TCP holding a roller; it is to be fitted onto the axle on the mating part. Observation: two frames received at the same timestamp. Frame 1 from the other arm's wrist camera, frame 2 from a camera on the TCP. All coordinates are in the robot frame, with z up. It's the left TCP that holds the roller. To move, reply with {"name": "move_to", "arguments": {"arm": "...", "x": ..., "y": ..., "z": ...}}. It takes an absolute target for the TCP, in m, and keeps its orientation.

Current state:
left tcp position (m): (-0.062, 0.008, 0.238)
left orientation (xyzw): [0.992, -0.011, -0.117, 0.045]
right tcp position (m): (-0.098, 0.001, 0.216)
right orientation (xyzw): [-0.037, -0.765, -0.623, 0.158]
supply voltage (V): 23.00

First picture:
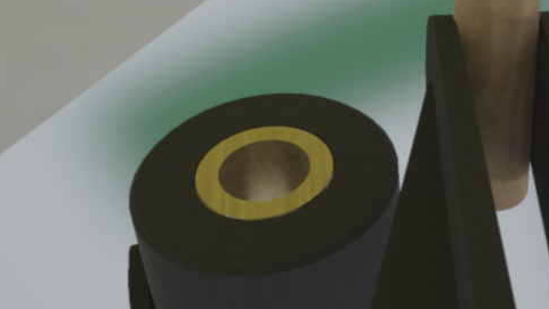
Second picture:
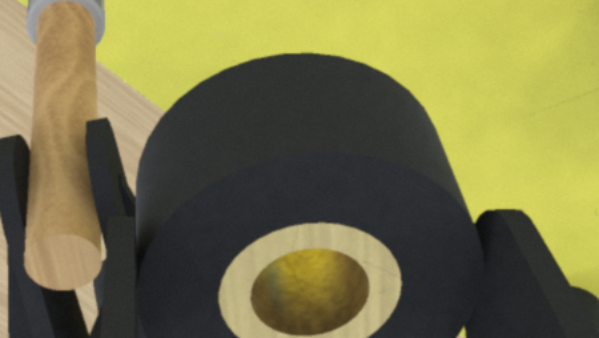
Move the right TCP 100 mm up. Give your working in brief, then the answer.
Now at (-0.098, 0.001, 0.216)
Move by (0.000, 0.000, 0.100)
x: -0.098 + 0.000 = -0.098
y: 0.001 + 0.000 = 0.001
z: 0.216 + 0.100 = 0.316
Final answer: {"name": "move_to", "arguments": {"arm": "right", "x": -0.098, "y": 0.001, "z": 0.316}}
